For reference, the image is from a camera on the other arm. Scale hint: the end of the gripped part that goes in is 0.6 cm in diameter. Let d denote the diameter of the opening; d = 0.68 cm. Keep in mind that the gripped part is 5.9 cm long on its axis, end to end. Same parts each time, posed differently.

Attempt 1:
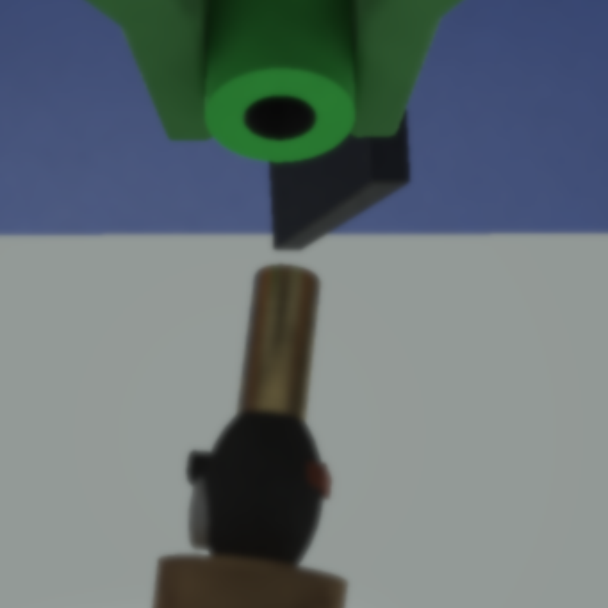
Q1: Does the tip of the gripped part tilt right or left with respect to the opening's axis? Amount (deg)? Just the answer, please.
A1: 6° right

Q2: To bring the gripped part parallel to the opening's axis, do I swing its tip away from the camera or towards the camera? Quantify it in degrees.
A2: 3° away

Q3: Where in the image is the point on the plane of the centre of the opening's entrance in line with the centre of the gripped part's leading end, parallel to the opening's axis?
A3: [287, 108]

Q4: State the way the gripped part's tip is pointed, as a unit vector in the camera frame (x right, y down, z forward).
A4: [0.12, -0.96, 0.26]

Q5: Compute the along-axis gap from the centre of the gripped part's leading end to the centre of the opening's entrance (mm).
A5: 17.9

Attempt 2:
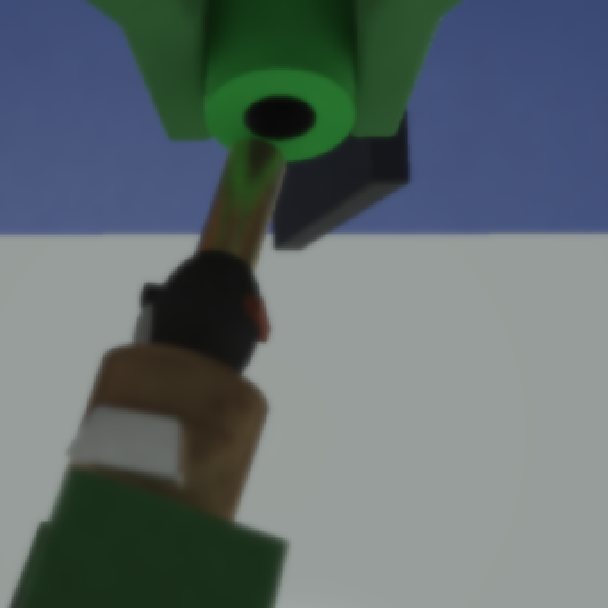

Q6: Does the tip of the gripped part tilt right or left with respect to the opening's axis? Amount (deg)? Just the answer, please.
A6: 14° right

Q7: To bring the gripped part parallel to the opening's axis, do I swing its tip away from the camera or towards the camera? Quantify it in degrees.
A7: 4° towards

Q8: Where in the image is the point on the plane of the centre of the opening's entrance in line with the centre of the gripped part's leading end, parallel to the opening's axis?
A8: [258, 144]

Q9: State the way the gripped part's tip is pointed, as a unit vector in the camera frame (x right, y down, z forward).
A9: [0.25, -0.89, 0.37]

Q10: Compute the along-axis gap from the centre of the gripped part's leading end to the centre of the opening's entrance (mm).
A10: 1.6

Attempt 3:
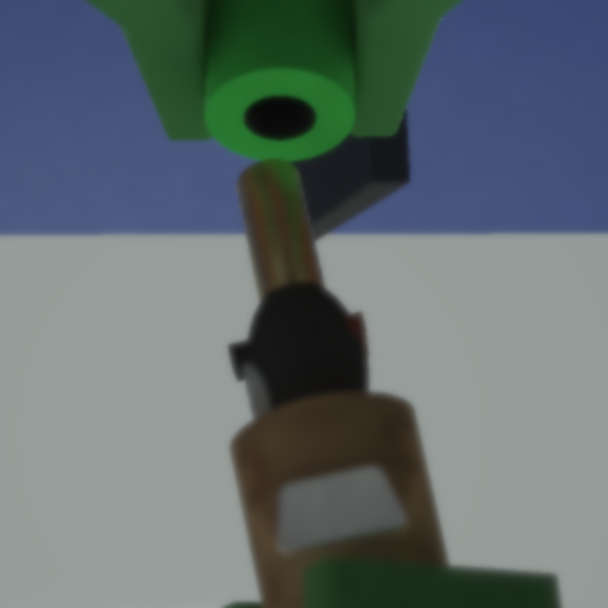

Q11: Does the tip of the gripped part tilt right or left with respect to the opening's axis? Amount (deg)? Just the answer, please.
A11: 10° left

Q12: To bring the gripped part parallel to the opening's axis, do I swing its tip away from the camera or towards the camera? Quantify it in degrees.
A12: 4° towards

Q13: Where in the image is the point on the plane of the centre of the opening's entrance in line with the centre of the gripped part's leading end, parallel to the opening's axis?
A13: [267, 115]

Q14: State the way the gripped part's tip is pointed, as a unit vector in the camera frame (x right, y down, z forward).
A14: [-0.17, -0.91, 0.38]

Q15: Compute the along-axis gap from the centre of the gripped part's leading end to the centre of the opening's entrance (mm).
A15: 7.0

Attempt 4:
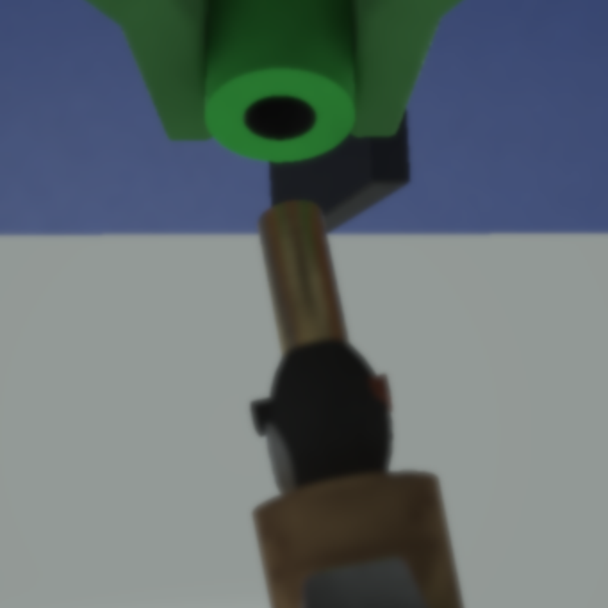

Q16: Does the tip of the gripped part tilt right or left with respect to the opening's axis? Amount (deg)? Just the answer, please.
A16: 10° left

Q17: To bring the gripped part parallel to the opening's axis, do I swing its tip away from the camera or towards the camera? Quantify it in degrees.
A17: 3° away

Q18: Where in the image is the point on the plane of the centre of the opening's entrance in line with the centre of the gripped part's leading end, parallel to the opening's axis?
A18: [289, 104]

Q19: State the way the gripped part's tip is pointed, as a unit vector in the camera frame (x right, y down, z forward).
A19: [-0.17, -0.95, 0.27]

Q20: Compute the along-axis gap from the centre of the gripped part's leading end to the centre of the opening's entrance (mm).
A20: 12.0

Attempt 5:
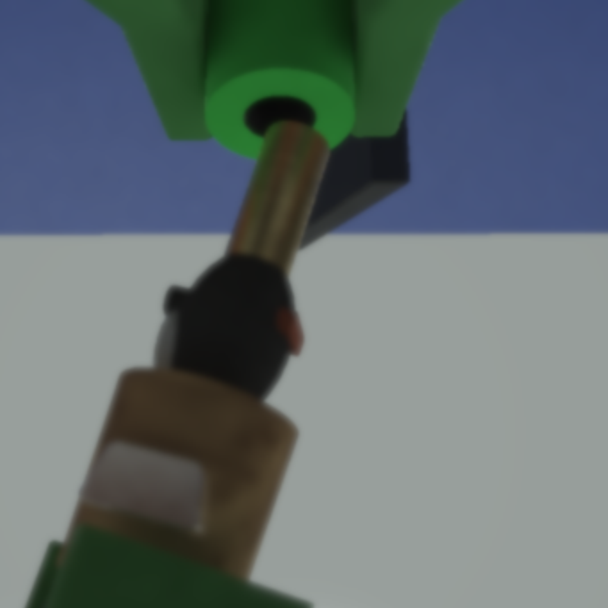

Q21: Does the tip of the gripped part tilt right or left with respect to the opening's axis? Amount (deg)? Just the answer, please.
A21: 17° right

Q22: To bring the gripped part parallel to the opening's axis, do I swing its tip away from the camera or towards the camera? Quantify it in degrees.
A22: 3° away

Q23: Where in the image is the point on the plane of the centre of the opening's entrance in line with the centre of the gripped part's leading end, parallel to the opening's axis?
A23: [298, 88]

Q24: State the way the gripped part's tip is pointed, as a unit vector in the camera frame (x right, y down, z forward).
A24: [0.30, -0.92, 0.25]

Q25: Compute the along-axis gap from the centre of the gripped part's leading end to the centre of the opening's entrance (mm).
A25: 5.6

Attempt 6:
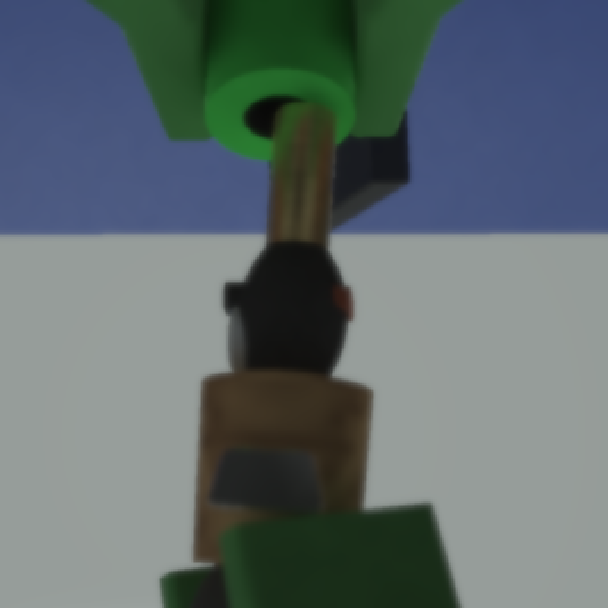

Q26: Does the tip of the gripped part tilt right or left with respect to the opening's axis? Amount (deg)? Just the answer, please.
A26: 4° right

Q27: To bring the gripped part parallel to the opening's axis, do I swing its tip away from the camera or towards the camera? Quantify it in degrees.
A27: 11° away

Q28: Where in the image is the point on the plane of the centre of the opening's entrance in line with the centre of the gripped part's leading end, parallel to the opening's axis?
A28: [306, 110]

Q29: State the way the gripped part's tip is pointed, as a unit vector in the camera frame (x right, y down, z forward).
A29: [0.07, -0.99, 0.14]

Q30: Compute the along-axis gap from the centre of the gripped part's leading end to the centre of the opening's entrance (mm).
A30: 0.7

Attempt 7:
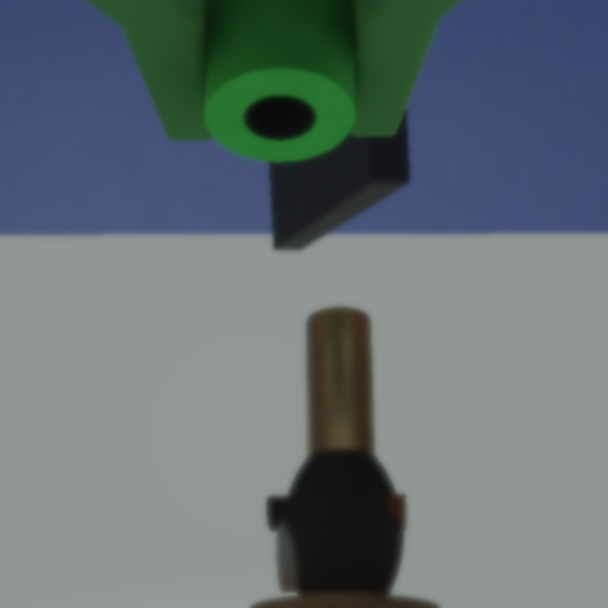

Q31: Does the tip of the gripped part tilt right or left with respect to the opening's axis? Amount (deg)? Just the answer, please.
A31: 0°

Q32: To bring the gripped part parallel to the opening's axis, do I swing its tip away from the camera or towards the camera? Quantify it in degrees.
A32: 0°

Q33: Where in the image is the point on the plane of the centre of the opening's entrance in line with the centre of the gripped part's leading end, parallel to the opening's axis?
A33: [334, 130]

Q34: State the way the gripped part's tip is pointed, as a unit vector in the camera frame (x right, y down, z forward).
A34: [0.01, -0.95, 0.32]

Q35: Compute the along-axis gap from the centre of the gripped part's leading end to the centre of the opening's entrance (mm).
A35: 20.4

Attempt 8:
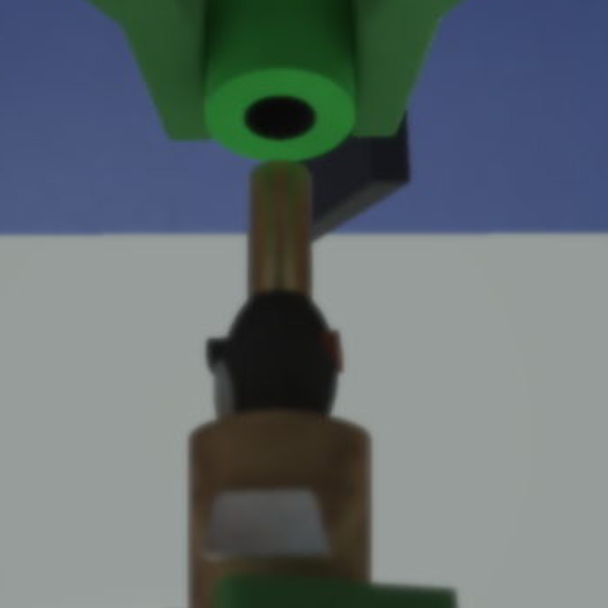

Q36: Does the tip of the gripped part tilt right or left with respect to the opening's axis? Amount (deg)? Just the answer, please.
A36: 0°

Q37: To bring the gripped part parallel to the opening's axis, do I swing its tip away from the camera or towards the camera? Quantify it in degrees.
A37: 0°

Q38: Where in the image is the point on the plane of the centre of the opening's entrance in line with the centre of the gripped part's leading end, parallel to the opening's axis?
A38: [279, 118]

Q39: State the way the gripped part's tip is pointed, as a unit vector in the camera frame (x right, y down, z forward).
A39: [0.01, -0.95, 0.32]

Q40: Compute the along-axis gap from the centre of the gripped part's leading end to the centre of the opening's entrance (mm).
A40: 6.5
